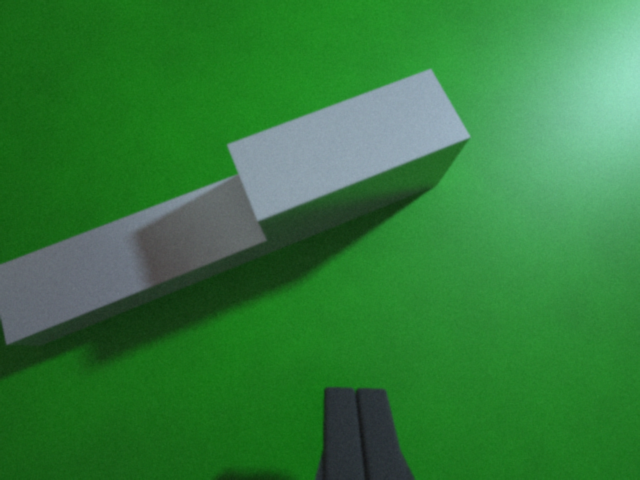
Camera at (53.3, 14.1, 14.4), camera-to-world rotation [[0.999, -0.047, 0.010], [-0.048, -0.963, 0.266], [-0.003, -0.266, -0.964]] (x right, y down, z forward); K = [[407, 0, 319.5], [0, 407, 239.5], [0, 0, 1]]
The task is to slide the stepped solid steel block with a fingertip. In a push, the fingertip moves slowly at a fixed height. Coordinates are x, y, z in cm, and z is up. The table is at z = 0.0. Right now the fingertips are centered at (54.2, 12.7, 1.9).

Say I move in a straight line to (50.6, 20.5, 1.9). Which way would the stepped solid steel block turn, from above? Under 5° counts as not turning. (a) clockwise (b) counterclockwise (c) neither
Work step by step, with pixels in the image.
The push goes from (354, 400) to (232, 157).
In the image, it goes mostly up.
The center of mass is at (271, 200). Projected to the push's height, it's at (269, 194).
The push's line passes left of the center of mass.
Pushing up, left of the center of mass, turns it clockwise.
Answer: a

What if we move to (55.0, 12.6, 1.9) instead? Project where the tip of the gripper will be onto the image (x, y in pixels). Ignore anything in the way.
(383, 402)

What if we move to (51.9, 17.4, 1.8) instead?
(270, 245)

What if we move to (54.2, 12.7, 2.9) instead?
(357, 404)

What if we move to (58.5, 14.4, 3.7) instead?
(519, 328)
